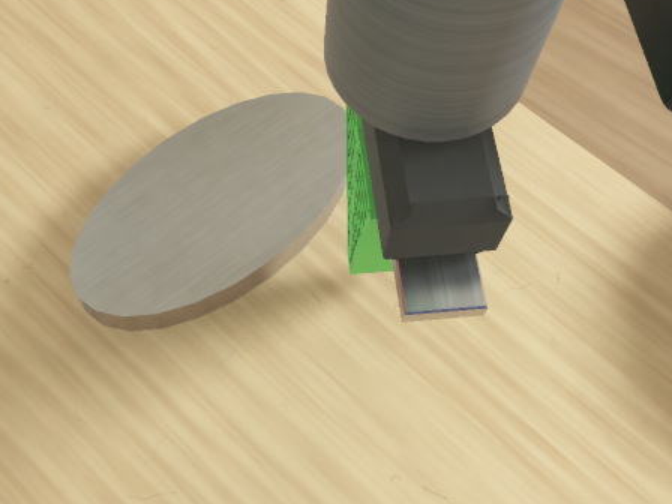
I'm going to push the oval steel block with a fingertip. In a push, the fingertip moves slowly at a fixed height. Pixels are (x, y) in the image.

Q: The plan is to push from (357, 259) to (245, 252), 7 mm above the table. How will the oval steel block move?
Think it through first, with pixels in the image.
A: In the image, it goes mostly left.
The center of mass is at (218, 206).
The push's line passes below the center of mass.
Pushing left, below the center of mass, turns it clockwise.
Answer: It slides, and turns clockwise by about 15° (seen from above).
